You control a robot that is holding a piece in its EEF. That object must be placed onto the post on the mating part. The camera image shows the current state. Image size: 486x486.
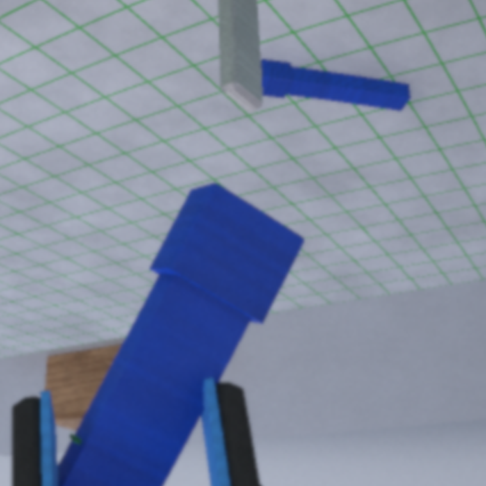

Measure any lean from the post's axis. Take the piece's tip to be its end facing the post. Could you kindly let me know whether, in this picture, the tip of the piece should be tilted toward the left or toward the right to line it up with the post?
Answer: The tip should be tilted toward the left.
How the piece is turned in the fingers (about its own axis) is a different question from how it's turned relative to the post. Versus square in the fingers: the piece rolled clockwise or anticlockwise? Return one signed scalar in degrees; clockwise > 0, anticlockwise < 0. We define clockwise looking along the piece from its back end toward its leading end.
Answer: 14
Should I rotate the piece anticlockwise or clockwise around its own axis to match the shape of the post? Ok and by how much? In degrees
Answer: 31° clockwise
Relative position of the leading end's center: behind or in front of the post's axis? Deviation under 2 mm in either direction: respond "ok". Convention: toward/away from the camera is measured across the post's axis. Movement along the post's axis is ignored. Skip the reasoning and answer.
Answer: in front
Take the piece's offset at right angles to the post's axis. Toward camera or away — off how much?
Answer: 4 mm toward the camera.
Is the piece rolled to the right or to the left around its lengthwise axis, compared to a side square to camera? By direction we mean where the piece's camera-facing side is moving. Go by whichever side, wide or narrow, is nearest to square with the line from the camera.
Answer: right
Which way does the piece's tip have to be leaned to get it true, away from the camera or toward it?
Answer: Away
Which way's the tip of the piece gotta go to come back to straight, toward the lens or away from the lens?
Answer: Away
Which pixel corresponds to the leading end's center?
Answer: (247, 212)
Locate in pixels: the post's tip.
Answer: (242, 101)
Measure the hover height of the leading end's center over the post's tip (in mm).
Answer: 24
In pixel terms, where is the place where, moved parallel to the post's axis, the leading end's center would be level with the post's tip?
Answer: (244, 88)
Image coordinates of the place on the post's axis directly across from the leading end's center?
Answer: (244, 223)
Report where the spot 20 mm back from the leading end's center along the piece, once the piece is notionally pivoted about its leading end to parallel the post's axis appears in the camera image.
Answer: (248, 332)
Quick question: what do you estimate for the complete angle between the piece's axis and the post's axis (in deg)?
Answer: 28
